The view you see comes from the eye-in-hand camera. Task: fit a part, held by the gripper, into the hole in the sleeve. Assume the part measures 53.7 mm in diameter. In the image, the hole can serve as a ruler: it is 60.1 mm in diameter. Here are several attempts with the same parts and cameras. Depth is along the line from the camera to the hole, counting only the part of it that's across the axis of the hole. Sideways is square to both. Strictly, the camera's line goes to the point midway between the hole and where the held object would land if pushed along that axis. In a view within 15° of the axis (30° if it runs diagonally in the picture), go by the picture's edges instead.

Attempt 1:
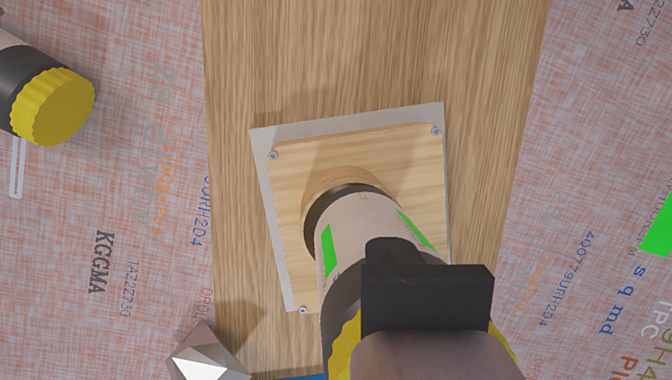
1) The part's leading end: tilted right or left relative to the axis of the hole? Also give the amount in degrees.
0 degrees

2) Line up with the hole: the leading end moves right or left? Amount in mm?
left, 3.5 mm

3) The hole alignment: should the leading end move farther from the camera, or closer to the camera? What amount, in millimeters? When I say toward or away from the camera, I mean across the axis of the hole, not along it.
farther, 1.0 mm

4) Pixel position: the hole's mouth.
(353, 230)

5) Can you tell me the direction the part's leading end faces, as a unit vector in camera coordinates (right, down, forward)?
[-0.09, -0.28, 0.96]

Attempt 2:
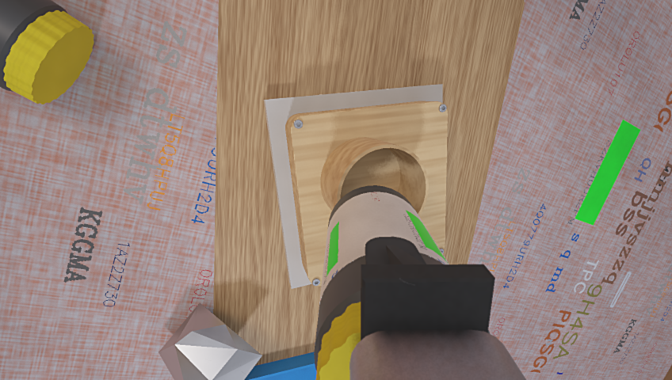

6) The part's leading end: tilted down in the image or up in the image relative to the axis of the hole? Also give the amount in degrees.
up, 12 degrees

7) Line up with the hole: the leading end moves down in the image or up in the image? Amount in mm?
up, 20.9 mm

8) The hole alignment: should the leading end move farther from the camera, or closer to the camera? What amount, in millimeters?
farther, 1.1 mm

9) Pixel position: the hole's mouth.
(384, 194)

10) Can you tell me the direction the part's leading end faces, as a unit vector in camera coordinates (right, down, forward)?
[0.02, -0.28, 0.96]

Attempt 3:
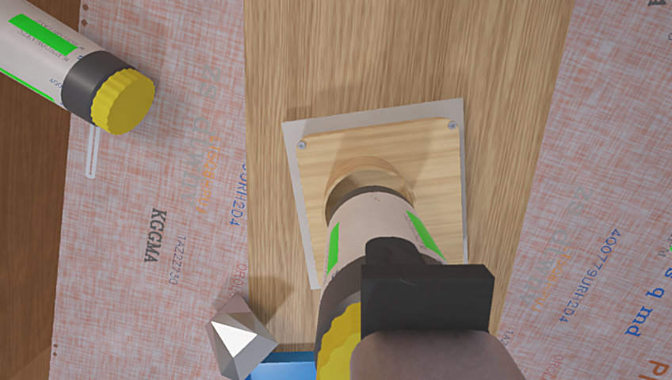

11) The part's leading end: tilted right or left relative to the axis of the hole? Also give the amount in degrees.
0 degrees

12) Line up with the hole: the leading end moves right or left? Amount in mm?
0.0 mm

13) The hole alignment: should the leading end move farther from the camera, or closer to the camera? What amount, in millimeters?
0.0 mm

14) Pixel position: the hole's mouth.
(369, 213)

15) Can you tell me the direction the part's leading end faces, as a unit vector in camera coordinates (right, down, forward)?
[0.02, -0.28, 0.96]

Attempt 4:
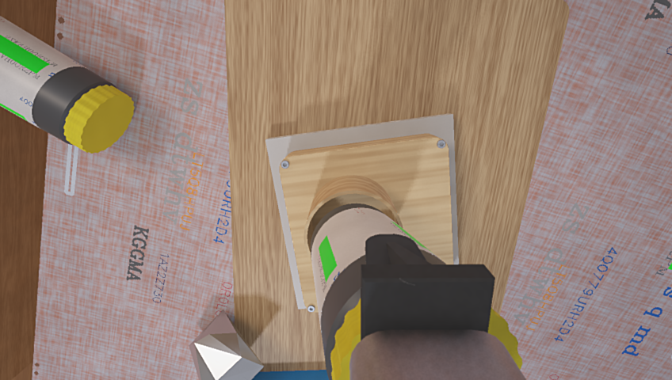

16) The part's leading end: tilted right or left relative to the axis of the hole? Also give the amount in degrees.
left, 9 degrees

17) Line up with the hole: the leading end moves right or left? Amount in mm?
0.0 mm

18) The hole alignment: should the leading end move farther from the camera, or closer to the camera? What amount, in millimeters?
farther, 0.2 mm

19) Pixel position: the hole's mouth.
(353, 238)

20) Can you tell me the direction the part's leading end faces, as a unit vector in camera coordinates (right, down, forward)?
[-0.12, -0.14, 0.98]

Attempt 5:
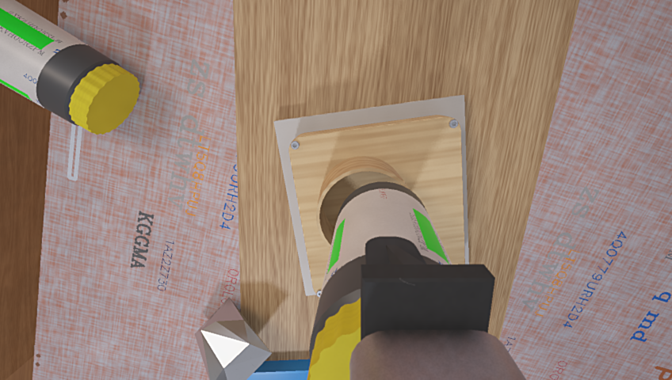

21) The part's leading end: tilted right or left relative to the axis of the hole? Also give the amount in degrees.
right, 5 degrees

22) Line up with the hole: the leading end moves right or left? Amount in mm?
left, 8.0 mm

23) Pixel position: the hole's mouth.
(366, 217)

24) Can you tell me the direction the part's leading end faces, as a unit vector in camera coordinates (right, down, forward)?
[0.09, -0.30, 0.95]

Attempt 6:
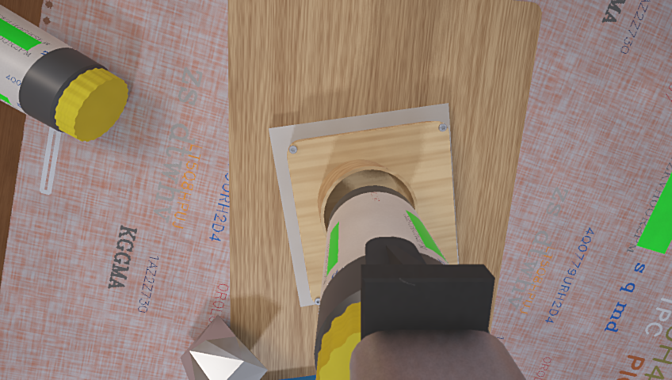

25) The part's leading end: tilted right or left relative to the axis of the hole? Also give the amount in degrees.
right, 7 degrees

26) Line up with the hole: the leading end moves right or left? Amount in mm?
right, 1.6 mm

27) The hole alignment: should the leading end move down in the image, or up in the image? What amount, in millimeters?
up, 3.0 mm

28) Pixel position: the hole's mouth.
(370, 215)

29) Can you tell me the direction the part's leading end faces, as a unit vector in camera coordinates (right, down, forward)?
[0.02, -0.28, 0.96]

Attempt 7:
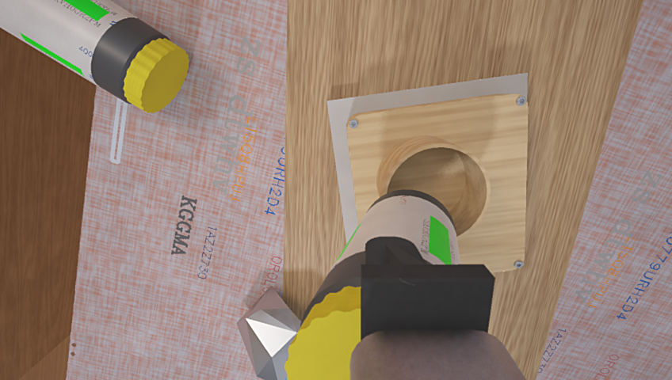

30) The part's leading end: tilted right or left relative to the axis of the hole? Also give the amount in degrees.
right, 15 degrees

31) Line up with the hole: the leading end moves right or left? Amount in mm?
right, 17.8 mm

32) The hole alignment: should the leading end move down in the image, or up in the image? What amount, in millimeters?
up, 19.3 mm

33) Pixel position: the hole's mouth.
(436, 196)

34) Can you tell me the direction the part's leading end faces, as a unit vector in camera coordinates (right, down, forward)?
[0.28, -0.25, 0.93]

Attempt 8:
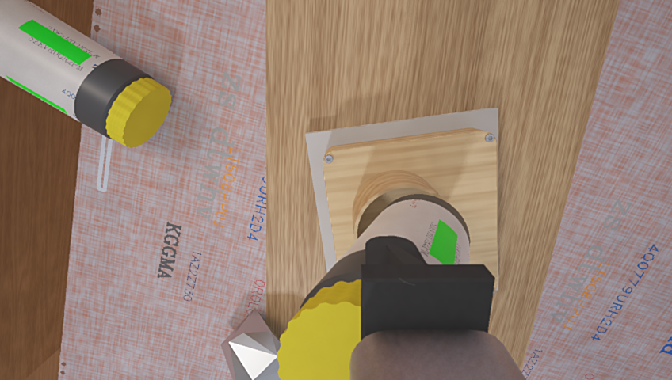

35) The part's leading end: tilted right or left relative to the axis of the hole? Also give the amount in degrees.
right, 17 degrees

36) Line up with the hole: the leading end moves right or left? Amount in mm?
left, 7.6 mm

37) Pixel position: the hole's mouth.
(404, 233)

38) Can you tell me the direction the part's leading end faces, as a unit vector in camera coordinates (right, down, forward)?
[0.37, -0.22, 0.90]
